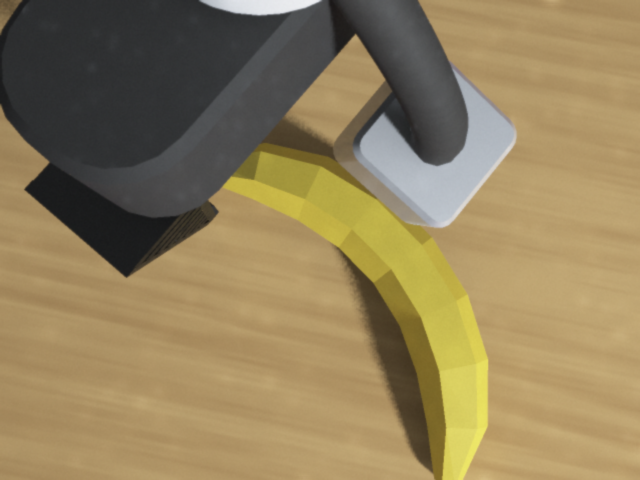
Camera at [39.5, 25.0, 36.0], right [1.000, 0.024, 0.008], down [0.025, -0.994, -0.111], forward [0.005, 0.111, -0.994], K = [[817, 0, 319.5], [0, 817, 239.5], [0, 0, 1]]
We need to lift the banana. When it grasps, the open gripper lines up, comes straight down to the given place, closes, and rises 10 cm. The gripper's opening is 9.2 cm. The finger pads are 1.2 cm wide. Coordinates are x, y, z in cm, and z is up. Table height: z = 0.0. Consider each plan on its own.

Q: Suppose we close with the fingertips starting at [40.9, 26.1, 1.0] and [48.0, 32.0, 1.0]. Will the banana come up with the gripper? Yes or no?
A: Yes

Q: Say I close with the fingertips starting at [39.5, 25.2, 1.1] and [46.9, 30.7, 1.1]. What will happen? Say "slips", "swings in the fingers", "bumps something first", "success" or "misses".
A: success
